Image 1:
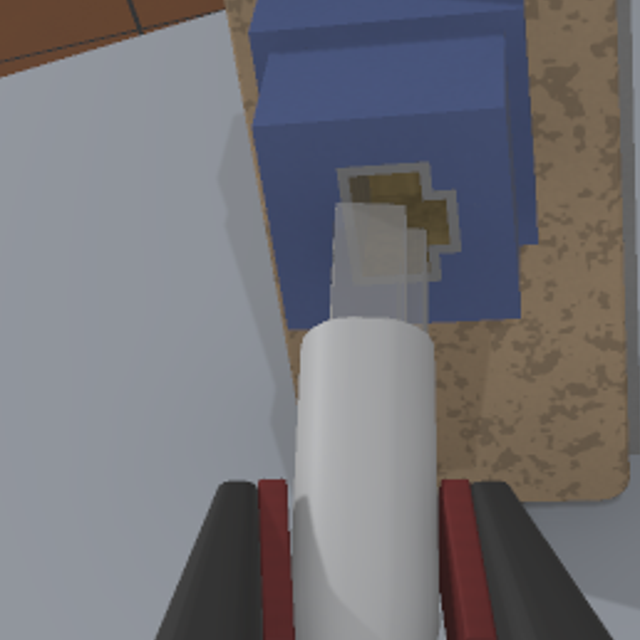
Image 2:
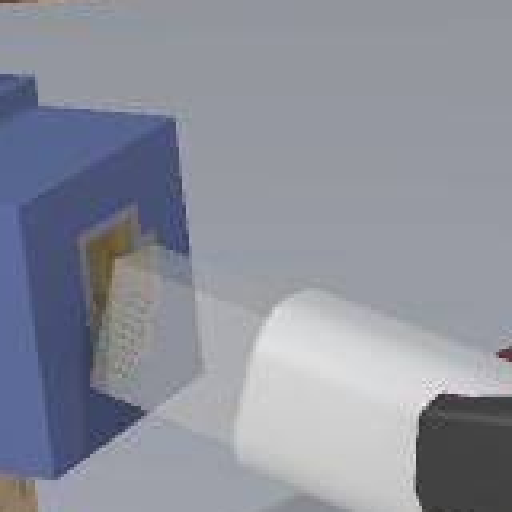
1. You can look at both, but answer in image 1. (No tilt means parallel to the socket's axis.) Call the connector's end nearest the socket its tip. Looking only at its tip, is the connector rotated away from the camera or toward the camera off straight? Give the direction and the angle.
Toward the camera, 14.2°
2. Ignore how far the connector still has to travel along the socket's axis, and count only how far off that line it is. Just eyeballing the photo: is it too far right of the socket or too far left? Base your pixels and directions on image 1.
It's too far left.
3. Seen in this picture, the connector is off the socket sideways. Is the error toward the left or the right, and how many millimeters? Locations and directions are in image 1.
Toward the left, 2.0 mm
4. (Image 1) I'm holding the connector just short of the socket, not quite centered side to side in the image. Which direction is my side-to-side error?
Leftward.
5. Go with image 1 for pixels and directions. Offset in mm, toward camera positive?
-1.1 mm
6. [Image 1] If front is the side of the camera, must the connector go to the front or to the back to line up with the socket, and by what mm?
To the front, 1.1 mm.
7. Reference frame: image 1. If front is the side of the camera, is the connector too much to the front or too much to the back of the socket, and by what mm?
Too much to the back, 1.1 mm.
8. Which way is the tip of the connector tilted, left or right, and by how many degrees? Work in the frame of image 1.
Left, 3.9 degrees
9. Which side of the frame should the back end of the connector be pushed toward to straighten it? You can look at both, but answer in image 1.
Left
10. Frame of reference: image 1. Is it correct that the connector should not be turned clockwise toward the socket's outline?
Yes
